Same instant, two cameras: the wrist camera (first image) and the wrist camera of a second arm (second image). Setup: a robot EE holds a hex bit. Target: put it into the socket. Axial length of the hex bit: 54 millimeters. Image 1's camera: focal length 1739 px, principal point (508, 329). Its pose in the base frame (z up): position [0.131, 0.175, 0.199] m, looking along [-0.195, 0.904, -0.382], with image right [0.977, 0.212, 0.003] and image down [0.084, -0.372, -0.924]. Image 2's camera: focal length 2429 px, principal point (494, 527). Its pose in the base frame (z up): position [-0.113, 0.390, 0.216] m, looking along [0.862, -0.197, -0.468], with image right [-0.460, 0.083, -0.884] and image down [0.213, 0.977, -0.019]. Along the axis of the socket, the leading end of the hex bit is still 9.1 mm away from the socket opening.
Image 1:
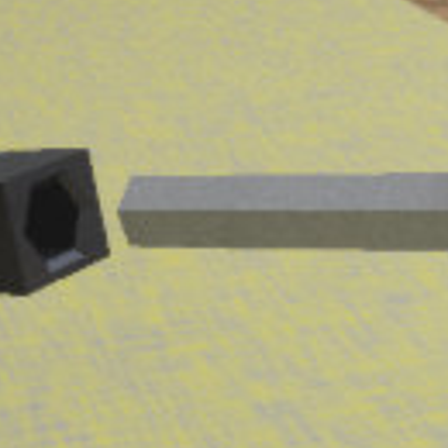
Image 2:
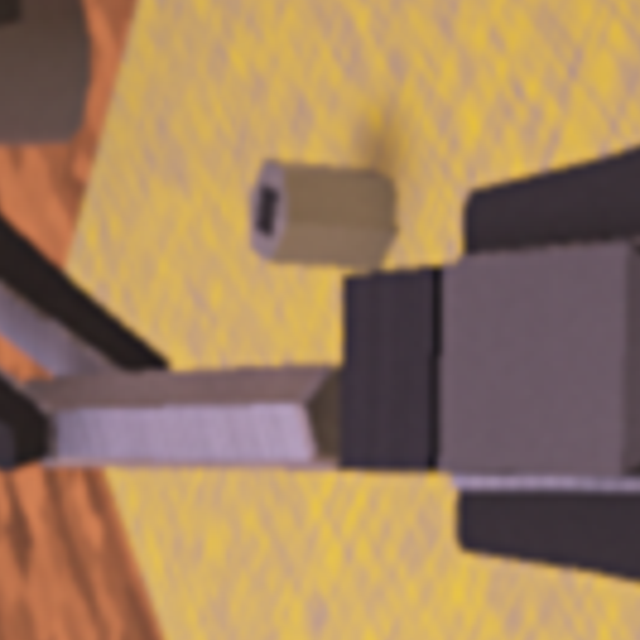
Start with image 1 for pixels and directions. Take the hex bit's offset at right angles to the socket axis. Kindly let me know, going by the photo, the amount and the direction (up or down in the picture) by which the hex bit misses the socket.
Up, 0.9 mm

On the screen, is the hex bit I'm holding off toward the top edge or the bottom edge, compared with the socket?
top

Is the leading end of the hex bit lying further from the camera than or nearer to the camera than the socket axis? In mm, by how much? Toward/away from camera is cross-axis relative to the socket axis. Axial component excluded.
further, 2.7 mm

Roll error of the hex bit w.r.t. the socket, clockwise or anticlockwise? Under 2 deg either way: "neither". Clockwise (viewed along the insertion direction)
clockwise

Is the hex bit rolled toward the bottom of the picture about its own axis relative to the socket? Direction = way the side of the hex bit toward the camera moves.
no

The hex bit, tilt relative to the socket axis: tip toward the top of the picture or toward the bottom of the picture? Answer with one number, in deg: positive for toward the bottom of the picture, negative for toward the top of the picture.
0
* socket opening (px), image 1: (58, 220)
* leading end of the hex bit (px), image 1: (139, 212)
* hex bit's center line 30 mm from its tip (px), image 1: (371, 212)
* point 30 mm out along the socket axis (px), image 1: (283, 221)
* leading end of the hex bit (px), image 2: (344, 416)
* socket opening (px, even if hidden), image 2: (412, 377)
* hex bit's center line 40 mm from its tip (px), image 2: (105, 421)
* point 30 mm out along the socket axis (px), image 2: (211, 385)
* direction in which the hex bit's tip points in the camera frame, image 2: [0.59, 0.03, -0.81]
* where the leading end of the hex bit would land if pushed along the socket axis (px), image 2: (410, 415)
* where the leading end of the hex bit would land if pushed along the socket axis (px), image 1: (75, 212)
